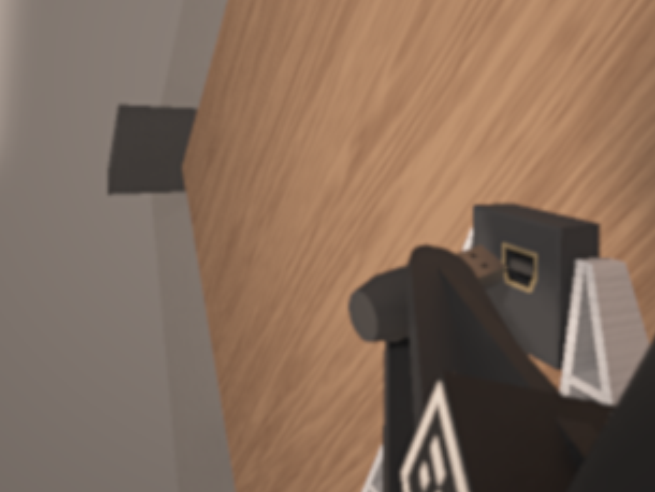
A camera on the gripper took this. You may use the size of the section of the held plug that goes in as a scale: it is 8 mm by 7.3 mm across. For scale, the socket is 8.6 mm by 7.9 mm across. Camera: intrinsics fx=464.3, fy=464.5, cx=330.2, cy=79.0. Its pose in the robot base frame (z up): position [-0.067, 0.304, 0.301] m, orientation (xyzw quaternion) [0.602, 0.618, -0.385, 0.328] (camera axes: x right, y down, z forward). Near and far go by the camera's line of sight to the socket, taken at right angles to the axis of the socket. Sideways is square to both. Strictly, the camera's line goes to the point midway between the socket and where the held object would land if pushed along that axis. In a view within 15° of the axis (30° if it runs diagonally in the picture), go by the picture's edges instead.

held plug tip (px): (489, 267)
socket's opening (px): (518, 267)
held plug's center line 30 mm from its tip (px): (398, 302)
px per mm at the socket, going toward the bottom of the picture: 4.5
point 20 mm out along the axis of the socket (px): (458, 277)
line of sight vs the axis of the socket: 41°
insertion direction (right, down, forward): [0.87, 0.09, 0.49]
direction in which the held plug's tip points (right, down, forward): [0.83, -0.02, 0.55]
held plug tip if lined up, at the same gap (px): (503, 270)
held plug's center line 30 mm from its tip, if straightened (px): (391, 282)
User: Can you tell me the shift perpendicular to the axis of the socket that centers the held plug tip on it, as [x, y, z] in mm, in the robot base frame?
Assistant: [-0.5, 4.0, 0.0]
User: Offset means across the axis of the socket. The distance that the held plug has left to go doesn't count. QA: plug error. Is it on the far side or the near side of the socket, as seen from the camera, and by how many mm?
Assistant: Far side, 3.8 mm
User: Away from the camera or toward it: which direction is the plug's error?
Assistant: Away from the camera.
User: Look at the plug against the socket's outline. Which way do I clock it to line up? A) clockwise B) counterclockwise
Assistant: B
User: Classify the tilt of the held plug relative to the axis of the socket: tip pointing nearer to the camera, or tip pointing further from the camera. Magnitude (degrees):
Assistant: further, 1°
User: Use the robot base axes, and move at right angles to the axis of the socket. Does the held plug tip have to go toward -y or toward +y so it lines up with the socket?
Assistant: +y
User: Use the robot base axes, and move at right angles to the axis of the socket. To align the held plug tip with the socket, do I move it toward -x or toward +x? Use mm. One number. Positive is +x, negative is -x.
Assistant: -0.5
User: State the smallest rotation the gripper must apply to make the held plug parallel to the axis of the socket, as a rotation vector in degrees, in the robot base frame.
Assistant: [4, -6, 0]
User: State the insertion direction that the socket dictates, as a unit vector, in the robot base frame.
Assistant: [0.01, 0.00, -1.00]
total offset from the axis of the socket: 4.0 mm
